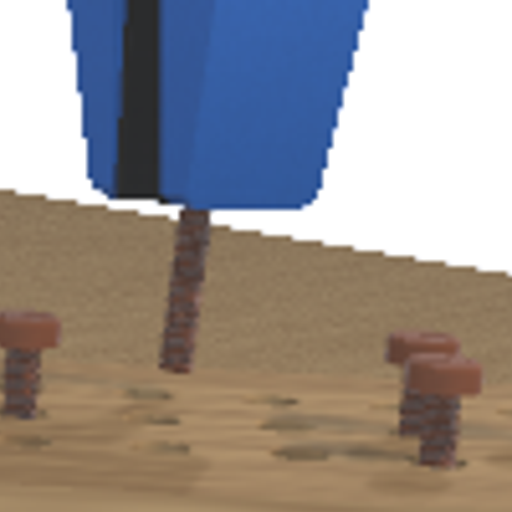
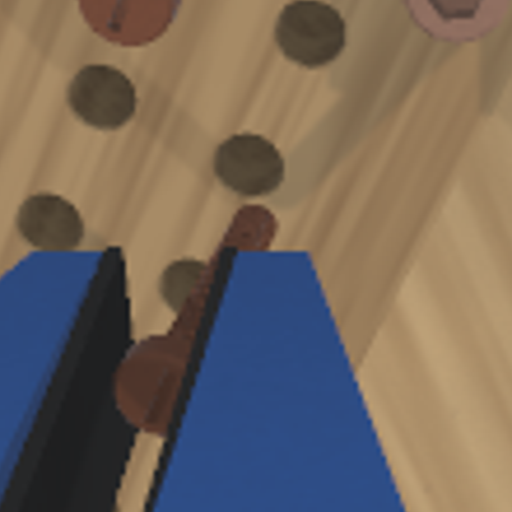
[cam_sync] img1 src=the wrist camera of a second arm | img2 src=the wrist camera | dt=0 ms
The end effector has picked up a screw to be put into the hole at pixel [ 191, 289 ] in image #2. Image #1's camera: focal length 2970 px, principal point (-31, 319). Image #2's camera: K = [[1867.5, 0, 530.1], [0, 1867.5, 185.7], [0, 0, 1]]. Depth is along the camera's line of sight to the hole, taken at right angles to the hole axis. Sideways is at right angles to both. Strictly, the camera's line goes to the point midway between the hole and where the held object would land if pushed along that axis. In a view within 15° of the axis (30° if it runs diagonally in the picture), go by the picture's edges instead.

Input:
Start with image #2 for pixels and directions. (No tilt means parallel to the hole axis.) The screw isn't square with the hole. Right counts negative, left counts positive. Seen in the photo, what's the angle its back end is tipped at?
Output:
2°
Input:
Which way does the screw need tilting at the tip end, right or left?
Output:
Left
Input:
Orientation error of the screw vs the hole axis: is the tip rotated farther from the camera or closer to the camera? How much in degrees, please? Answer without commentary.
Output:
closer, 4°
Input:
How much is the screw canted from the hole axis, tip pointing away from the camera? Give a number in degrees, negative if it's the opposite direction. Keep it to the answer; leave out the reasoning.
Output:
-4
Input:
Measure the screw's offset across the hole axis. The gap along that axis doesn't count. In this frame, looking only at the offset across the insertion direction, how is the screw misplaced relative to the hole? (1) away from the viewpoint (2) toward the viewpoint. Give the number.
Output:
2
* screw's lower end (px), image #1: (175, 369)
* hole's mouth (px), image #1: (270, 400)
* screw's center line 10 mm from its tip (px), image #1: (191, 249)
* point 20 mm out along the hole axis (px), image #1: (287, 155)
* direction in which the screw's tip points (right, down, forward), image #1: [-0.12, 0.97, 0.20]
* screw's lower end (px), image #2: (256, 222)
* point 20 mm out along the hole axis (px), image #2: (107, 454)
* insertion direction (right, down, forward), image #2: [0.08, -0.42, 0.90]
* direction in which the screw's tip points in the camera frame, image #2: [0.13, -0.46, 0.88]
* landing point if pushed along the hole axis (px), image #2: (262, 211)
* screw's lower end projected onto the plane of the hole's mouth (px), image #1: (173, 390)
